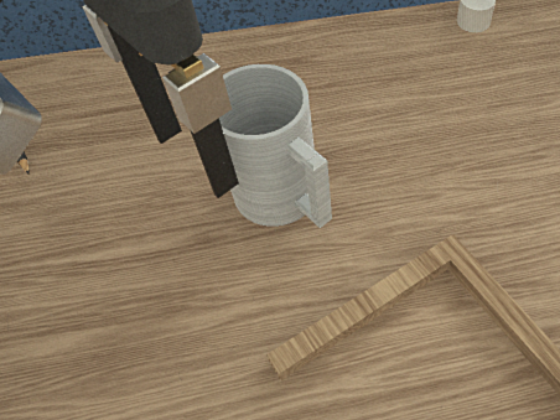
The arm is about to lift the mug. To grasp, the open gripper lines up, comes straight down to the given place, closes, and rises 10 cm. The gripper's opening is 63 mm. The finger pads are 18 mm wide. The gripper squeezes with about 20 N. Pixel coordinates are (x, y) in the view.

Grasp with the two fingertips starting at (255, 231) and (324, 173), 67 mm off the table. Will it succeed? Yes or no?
Yes
